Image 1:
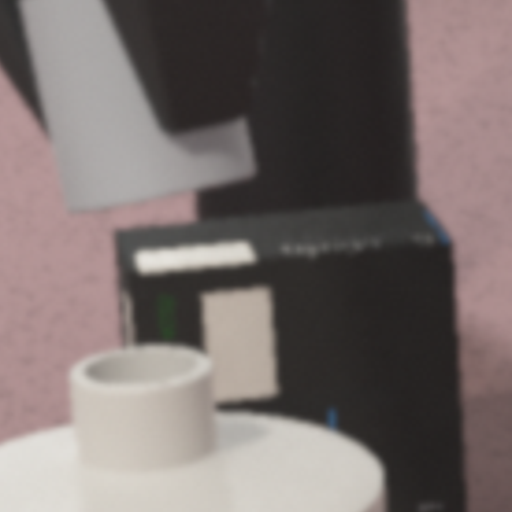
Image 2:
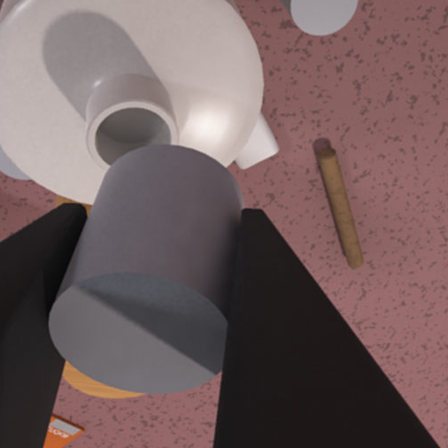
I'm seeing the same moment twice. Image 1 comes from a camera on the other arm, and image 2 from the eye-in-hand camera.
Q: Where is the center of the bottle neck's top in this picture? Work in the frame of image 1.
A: (140, 367)
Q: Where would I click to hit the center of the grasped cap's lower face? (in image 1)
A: (161, 194)
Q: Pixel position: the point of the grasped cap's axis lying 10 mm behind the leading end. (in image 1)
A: (142, 104)
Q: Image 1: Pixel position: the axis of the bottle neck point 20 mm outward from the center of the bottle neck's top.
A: (127, 192)
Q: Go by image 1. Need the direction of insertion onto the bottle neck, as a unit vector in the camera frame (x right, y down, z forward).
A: [0.04, 0.97, 0.25]
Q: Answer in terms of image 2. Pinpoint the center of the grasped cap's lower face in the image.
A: (172, 203)
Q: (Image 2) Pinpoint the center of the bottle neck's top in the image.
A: (133, 140)
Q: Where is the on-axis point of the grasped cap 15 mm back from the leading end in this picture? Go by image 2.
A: (154, 280)
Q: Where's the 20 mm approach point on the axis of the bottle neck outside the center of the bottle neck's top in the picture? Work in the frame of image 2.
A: (140, 214)
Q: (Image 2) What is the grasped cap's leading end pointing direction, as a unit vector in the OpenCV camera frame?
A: [0.06, -0.57, 0.82]
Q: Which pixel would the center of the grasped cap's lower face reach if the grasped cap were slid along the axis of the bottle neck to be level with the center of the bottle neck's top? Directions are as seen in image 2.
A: (160, 129)
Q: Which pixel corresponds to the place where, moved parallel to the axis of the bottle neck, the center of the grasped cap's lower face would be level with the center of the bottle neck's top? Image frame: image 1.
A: (175, 373)
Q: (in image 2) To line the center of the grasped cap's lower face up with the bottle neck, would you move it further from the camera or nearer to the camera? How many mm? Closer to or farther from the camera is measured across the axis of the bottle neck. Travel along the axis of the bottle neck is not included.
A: further, 1.5 mm
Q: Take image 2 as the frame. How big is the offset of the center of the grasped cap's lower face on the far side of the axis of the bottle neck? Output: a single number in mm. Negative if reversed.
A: -1.5
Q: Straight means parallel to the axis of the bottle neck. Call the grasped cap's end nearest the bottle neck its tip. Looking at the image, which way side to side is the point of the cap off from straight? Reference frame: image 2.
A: Right
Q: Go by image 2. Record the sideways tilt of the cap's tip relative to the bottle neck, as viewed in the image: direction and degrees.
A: Right, 14°
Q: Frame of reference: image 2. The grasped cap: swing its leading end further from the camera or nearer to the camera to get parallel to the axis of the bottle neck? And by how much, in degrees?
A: 0°
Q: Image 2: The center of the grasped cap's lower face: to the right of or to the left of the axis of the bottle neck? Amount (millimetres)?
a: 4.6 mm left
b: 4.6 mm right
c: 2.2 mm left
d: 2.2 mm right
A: b
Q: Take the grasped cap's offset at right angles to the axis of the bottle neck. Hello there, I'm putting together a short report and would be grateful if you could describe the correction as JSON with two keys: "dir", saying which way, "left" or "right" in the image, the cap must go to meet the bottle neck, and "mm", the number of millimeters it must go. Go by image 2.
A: {"dir": "left", "mm": 4.6}
